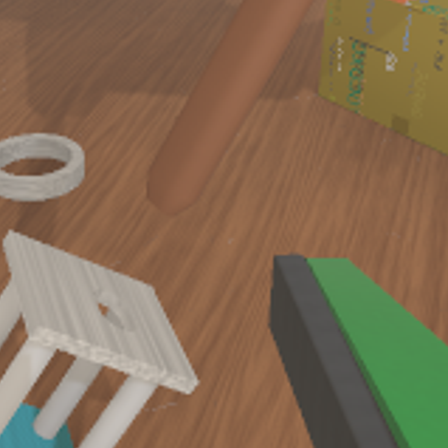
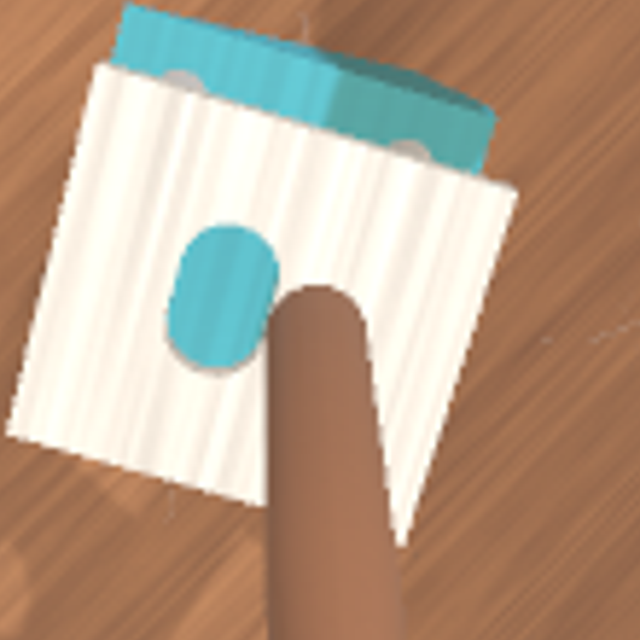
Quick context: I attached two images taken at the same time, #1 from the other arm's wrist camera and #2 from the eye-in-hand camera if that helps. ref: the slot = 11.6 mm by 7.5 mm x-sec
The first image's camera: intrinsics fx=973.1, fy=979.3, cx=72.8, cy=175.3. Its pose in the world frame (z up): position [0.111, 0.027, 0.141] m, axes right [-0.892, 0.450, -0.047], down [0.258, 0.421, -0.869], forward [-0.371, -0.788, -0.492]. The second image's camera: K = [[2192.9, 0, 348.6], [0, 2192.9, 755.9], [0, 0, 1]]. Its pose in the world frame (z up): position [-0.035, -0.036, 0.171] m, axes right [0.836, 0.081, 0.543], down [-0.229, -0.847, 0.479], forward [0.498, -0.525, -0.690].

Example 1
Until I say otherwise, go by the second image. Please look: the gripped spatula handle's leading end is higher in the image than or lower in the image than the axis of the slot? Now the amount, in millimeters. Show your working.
Leading end at x=315, y=346, slot at x=221, y=301
Gap along the axis ≈ 22.3 mm
Pushed straight in, it lands at x=315, y=276
Its miss has a component of 24.6 px toward the top of the picture
Scale that way ≈ 13.43 px/mm
Offset = 24.6 / 13.43 = 1.8 mm
So: Higher, 1.8 mm
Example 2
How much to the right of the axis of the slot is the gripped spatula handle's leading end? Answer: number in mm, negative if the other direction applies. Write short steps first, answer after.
Leading end at x=315, y=346, slot at x=221, y=301
Gap along the axis ≈ 22.3 mm
Pushed straight in, it lands at x=315, y=276
Its miss has a component of 93.7 px to the right
Scale that way ≈ 13.42 px/mm
Offset = 93.7 / 13.42 = 7.0 mm
So: 7.0
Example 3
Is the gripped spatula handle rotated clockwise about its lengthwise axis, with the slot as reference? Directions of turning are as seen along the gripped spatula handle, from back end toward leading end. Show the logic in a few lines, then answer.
Across its leading end, its midline runs from x=285, y=346 to x=344, y=346
Matched to the slot, that would run from x=286, y=338 to x=343, y=354
So it's rolled about 17° anticlockwise
So: No
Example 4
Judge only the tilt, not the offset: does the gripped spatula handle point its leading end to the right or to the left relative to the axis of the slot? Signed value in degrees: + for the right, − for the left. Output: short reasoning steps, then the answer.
Leading end at x=315, y=346
30 mm back along its center line: x=326, y=518
If it were straight, that would be at x=315, y=480
The difference has a component of 11.5 px to the right
At about 18.95 px/mm, that's 11.5 / 18.95 = 0.6 mm
Its back end leans asin(0.6 / 30) = 1° that way, so its leading end points to the left
So: -1
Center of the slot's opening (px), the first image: x=114, y=309
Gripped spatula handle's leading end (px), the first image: x=160, y=206
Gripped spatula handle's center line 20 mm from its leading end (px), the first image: x=222, y=98
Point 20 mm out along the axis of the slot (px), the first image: x=176, y=219
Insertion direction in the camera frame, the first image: [-0.50, 0.80, 0.32]
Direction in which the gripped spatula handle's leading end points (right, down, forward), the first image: [-0.45, 0.85, 0.28]
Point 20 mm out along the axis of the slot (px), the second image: x=210, y=366
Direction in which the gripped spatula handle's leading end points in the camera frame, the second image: [-0.03, -0.47, 0.88]
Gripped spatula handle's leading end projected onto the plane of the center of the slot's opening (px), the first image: x=90, y=311
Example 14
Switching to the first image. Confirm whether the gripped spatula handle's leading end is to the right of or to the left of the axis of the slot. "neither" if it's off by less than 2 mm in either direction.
Left
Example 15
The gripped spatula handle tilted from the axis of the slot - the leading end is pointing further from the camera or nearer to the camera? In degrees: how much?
Nearer, 2 degrees
